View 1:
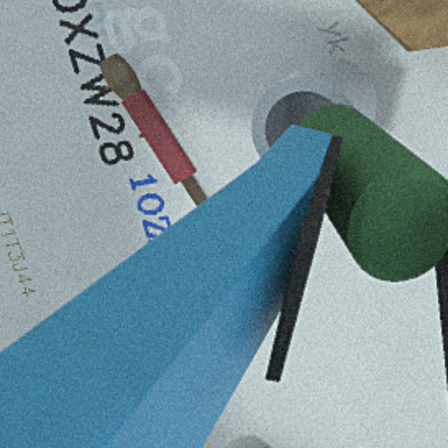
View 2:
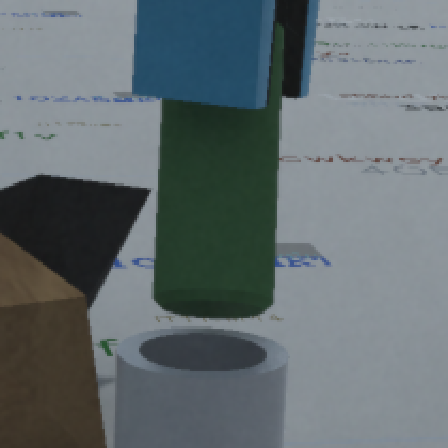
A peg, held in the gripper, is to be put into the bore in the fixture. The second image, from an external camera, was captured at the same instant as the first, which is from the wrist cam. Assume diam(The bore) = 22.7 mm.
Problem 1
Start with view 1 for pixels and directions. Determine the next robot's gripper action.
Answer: Swing the peg's rear end 26.3 degrees left, pivoting on its tip. Shift the peg 8.4 mm left and 1.4 mm up in the image. Then slide it straight in.
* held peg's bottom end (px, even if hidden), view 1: x=332, y=143
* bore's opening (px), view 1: x=305, y=131
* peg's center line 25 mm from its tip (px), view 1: x=360, y=174
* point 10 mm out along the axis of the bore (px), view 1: x=296, y=142
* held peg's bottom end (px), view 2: x=212, y=309
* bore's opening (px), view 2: x=203, y=351
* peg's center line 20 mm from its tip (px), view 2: x=217, y=201
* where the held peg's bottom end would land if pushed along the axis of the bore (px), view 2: x=211, y=338
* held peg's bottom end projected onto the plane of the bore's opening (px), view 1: x=336, y=137
